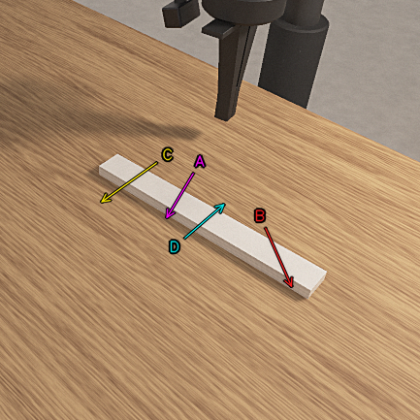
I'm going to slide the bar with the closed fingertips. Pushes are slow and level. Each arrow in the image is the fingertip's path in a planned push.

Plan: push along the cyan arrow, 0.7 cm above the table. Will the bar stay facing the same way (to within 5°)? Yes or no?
No
